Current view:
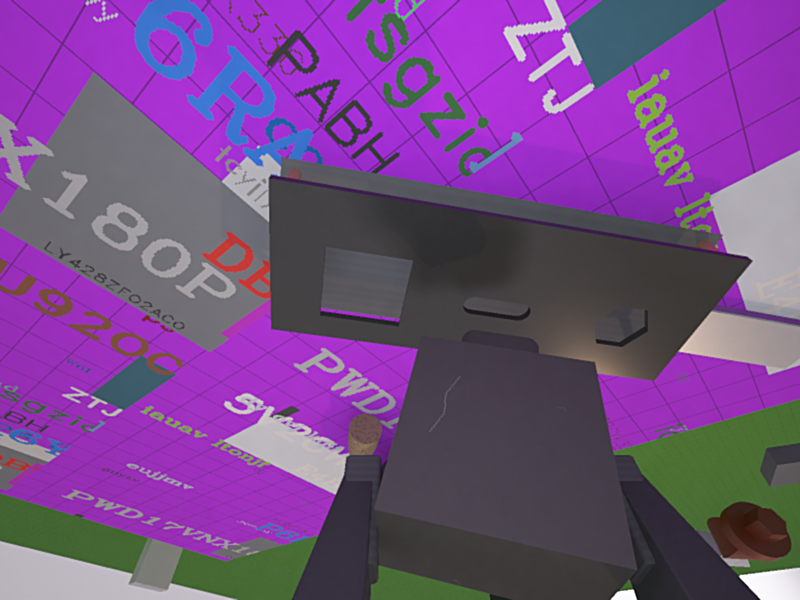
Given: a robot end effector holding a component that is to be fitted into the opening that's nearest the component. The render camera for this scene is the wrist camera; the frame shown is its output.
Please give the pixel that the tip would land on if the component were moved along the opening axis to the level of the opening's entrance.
x=491, y=308
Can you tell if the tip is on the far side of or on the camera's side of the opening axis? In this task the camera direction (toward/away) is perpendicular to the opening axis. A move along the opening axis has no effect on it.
camera's side
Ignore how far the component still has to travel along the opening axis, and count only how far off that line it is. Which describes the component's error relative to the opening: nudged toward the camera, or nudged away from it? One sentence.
It's nudged toward the camera.
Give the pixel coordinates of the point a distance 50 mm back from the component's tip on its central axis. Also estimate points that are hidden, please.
x=494, y=450
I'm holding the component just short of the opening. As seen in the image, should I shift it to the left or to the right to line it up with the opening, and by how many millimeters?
To the right, 2.4 mm
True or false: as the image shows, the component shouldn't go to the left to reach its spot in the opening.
True
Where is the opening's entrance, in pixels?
x=496, y=309
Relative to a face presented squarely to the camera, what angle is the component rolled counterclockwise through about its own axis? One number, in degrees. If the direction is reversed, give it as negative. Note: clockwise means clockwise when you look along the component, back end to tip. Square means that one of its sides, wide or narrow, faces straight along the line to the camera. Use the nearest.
-6.2
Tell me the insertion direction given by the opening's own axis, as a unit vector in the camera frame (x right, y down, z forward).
[0.01, -0.61, 0.79]
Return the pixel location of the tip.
x=500, y=341
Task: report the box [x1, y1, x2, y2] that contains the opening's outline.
[463, 297, 530, 320]
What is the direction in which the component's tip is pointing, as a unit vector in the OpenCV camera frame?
[0.22, -0.59, 0.77]
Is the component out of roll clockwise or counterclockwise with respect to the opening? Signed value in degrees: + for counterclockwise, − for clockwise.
10.1
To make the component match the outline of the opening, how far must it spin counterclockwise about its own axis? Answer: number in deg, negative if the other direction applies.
-10.1
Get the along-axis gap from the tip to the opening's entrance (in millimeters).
21.3 mm
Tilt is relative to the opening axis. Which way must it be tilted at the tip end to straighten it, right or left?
left
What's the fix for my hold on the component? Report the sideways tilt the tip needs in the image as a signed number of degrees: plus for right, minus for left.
-11.5°
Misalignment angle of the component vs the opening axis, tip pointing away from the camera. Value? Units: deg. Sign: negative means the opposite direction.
4.2
